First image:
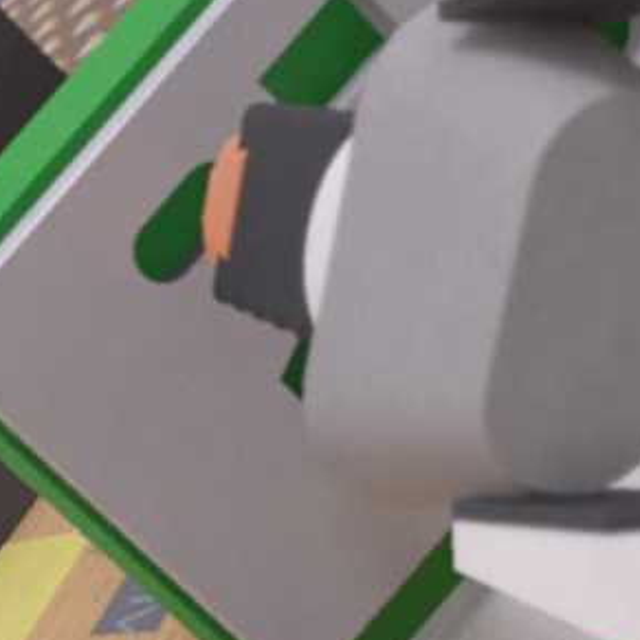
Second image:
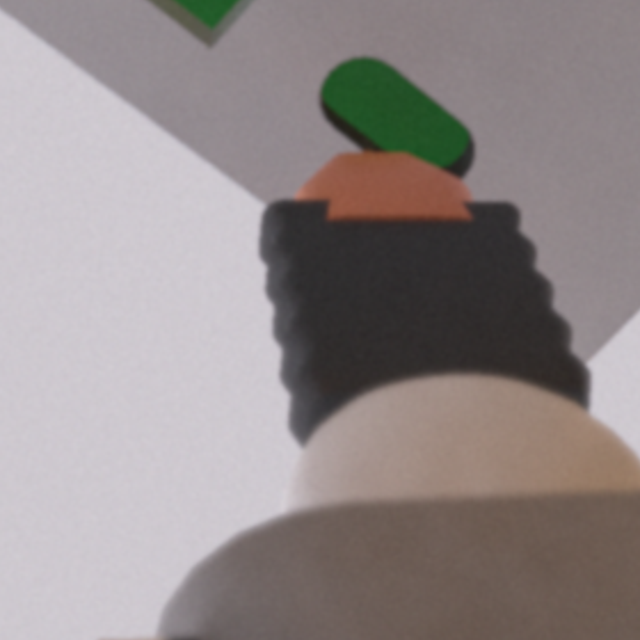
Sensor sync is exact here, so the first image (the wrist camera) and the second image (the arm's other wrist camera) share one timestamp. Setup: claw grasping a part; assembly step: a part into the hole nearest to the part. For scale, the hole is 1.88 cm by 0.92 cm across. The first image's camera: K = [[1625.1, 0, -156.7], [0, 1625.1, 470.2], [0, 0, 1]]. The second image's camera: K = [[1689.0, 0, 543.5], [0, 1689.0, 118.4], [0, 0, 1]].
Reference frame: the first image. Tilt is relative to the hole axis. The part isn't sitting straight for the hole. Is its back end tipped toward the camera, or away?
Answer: Toward

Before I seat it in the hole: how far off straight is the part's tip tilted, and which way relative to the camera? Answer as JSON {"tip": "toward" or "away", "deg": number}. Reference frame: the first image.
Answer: {"tip": "away", "deg": 5.3}

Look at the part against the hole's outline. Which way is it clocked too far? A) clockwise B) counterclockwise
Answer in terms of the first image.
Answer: B

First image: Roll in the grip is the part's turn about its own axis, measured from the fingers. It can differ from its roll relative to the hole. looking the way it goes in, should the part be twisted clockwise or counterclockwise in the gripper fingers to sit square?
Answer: counterclockwise

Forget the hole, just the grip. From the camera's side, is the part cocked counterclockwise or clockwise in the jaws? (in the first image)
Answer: clockwise

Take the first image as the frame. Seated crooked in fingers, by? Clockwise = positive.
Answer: +8.6°

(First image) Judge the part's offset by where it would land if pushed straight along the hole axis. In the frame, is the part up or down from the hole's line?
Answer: It's up from the line in the frame.

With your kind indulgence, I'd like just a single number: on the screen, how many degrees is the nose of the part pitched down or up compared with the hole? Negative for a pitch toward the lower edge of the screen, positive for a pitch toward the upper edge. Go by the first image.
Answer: +5.3°
